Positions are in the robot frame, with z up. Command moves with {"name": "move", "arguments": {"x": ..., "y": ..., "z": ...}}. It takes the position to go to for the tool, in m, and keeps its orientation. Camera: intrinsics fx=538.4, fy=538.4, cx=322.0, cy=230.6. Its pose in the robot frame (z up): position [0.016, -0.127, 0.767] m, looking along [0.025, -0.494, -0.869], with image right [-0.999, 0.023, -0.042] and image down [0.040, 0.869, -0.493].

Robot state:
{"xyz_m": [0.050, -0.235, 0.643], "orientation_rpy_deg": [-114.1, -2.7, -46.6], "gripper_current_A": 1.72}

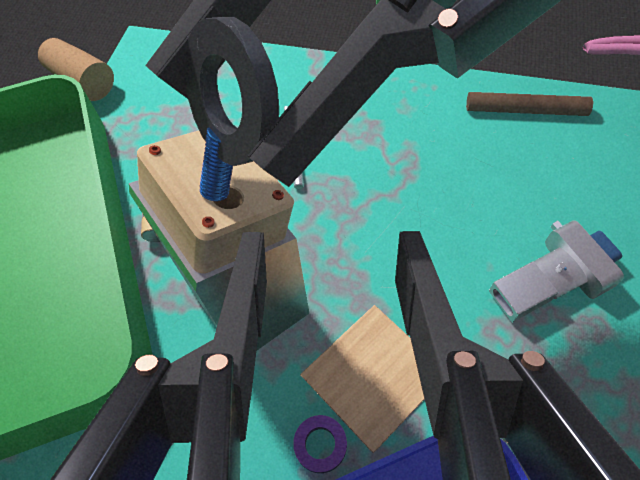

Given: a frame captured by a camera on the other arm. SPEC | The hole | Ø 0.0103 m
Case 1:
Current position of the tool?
[0.050, -0.235, 0.643]
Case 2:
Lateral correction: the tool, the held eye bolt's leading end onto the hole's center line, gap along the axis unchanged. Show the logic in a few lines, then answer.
Now at [0.050, -0.235, 0.643]
Move by [-0.005, 0.001, -0.001]
x: 0.050 - 0.005 = 0.045
y: -0.235 + 0.001 = -0.234
z: 0.643 - 0.001 = 0.642
Final answer: {"name": "move", "arguments": {"x": 0.045, "y": -0.234, "z": 0.642}}
